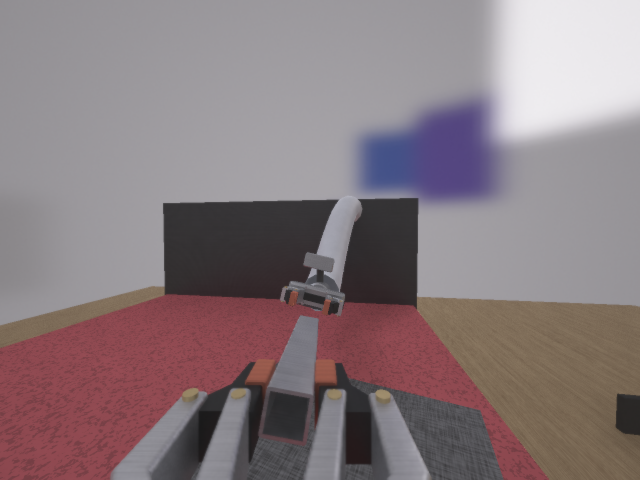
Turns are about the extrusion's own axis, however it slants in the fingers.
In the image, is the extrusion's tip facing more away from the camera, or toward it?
Away
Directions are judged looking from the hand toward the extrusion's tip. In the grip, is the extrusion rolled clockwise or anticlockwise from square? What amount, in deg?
10° clockwise
